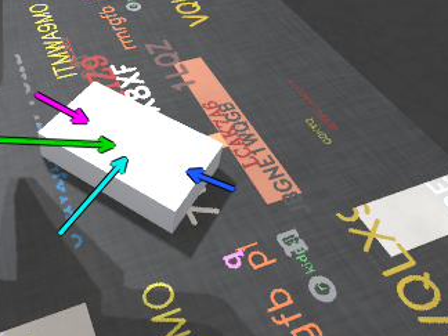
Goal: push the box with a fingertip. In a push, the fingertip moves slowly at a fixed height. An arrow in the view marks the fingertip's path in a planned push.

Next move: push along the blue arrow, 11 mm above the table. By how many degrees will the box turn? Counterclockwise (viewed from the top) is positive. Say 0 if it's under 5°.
0
